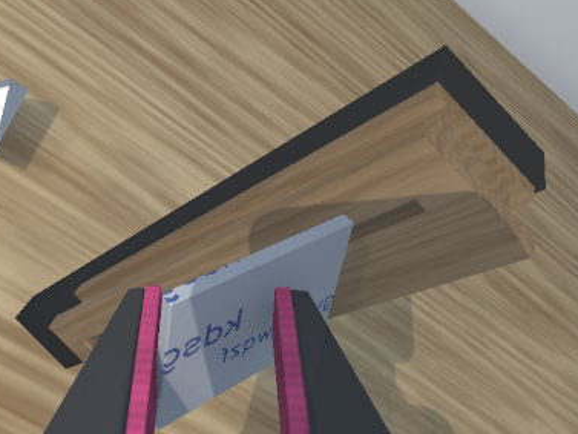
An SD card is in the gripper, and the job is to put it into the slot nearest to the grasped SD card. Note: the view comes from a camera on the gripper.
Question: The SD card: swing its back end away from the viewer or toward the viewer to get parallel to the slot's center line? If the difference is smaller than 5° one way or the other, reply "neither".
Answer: away
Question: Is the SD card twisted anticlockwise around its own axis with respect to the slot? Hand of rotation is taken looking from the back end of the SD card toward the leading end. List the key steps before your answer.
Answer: Across its leading end, its midline runs from (328, 272) to (338, 281)
Matched to the slot, that would run from (330, 270) to (336, 283)
So it's rolled about 40° anticlockwise
=> yes
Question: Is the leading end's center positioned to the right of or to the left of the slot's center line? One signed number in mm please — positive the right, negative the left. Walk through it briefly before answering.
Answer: Leading end at (333, 276), slot at (362, 232)
Gap along the axis ≈ 12.4 mm
Pushed straight in, it lands at (351, 223)
Its miss has a component of 13.0 px to the left
Scale that way ≈ 6.04 px/mm
Offset = 13.0 / 6.04 = 2.2 mm
=> -2.2
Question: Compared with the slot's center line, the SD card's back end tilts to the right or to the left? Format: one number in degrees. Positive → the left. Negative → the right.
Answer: 31
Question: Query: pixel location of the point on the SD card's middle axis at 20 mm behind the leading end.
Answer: (233, 328)
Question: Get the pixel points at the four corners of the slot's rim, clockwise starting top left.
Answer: (308, 247), (414, 202), (425, 214), (317, 257)
